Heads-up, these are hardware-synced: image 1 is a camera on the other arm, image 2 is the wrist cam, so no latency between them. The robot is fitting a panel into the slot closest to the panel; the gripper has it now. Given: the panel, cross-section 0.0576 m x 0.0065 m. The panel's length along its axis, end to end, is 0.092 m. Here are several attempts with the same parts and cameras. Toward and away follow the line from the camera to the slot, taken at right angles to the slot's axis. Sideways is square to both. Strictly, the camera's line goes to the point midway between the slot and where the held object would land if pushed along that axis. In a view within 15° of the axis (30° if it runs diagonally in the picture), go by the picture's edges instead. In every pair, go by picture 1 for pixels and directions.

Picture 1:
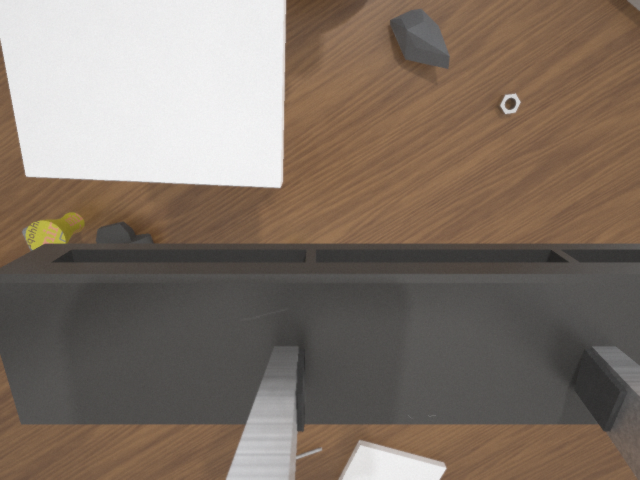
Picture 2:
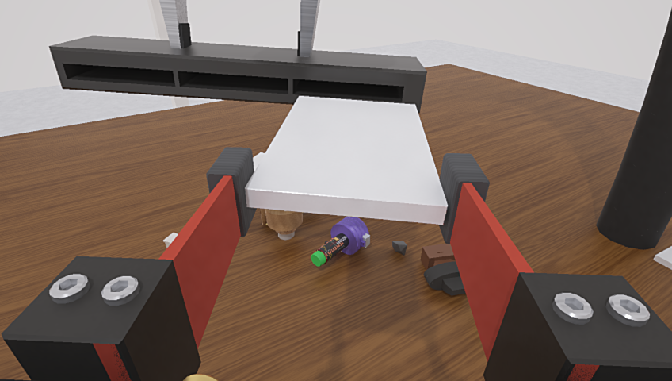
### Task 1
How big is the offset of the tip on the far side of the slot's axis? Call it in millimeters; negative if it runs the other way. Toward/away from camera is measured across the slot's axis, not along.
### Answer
4.2

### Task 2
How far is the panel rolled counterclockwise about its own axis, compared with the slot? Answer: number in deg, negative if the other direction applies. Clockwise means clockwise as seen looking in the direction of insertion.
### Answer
0

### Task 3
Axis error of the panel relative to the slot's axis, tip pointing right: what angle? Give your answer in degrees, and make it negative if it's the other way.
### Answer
-3

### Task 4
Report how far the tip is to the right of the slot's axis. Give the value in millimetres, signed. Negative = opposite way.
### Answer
-3.4
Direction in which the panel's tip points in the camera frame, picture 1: [-0.05, 0.94, 0.33]

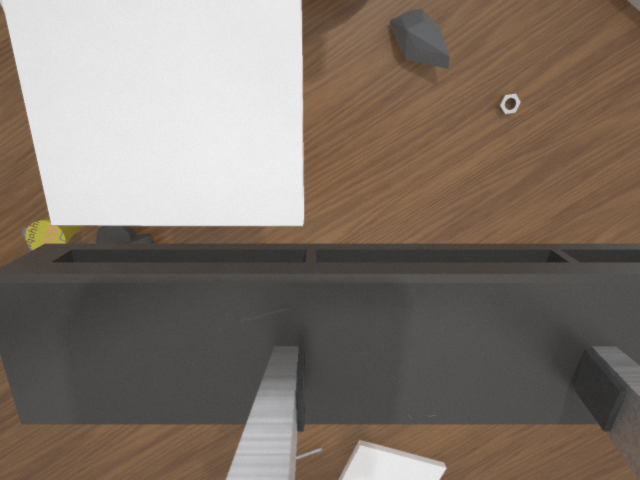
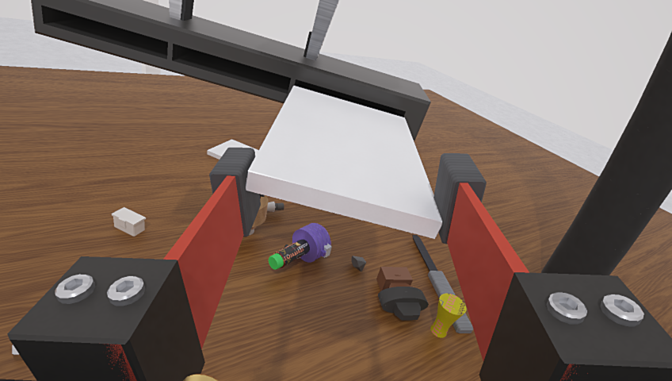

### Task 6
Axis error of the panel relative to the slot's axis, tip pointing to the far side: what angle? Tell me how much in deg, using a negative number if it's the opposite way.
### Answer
0

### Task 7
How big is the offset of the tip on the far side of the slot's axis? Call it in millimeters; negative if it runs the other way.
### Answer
-0.2

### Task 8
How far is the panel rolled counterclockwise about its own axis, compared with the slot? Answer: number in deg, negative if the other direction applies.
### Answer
0

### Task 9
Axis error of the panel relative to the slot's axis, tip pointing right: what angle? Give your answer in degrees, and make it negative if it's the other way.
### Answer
0

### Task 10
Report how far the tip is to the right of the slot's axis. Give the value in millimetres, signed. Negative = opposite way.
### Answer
0.5
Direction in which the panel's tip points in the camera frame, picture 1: [0.00, 0.94, 0.33]

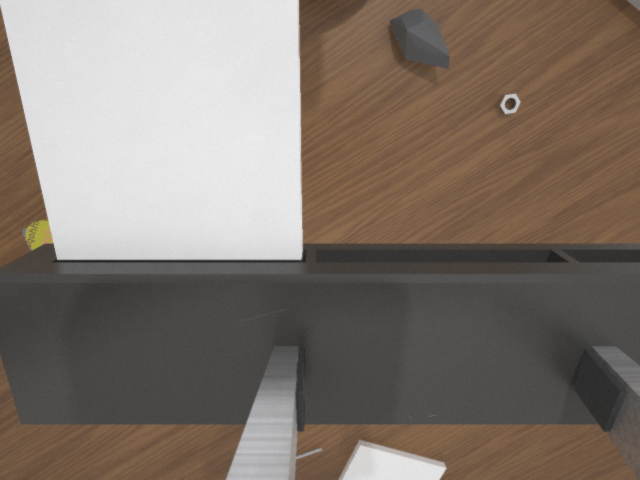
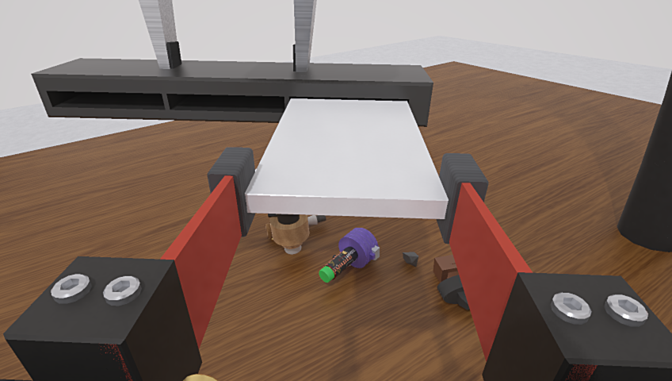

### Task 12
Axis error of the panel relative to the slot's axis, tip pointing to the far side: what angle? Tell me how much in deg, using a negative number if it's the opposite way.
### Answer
0

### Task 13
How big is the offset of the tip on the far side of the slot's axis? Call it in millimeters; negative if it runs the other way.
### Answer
0.0

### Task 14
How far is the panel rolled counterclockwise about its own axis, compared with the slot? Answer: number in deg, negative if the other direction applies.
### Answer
0

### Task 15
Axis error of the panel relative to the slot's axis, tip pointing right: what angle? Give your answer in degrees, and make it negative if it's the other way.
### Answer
0

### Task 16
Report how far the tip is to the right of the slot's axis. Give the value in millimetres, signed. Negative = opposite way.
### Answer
0.0
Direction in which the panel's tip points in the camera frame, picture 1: [0.00, 0.94, 0.33]

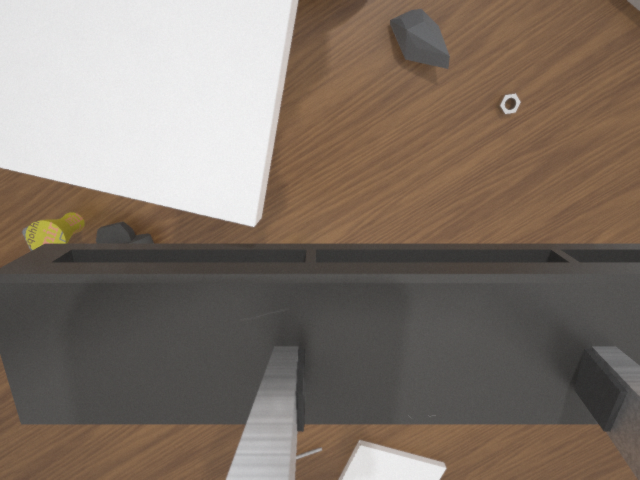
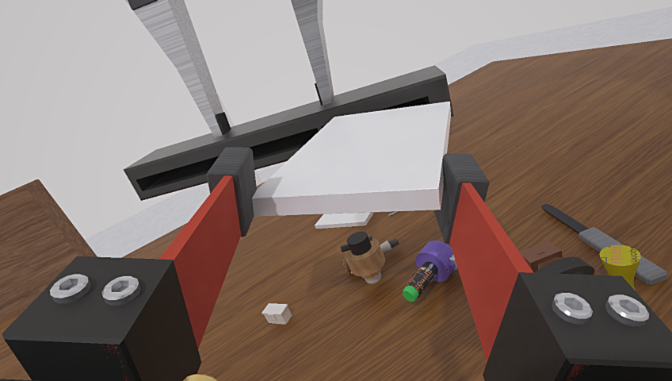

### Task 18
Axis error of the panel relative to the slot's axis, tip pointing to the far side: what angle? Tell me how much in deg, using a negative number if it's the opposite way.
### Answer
6

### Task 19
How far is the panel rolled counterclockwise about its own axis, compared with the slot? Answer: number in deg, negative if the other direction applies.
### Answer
-6

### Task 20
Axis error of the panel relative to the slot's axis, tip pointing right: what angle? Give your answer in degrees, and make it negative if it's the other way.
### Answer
-11

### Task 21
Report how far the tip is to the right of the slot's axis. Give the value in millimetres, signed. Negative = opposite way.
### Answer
-9.3
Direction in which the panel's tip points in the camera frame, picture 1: [-0.21, 0.92, 0.34]
